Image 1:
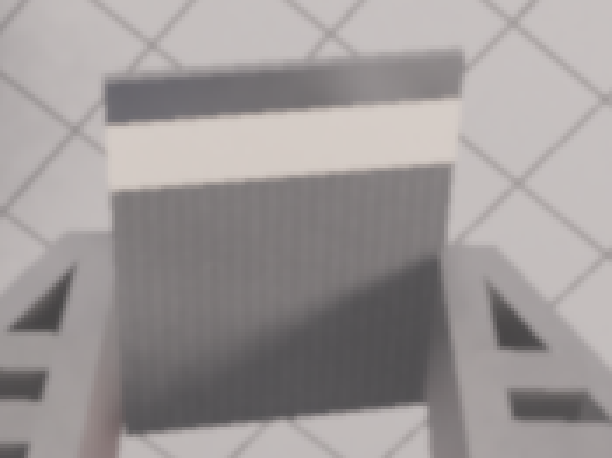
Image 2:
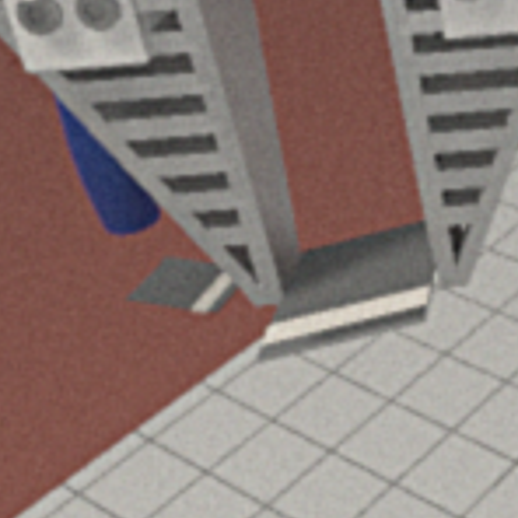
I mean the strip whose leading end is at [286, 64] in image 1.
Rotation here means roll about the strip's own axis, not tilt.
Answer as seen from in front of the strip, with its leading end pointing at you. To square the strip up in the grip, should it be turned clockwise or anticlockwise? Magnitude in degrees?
Clockwise, 9 degrees

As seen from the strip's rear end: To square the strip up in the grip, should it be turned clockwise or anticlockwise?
Anticlockwise
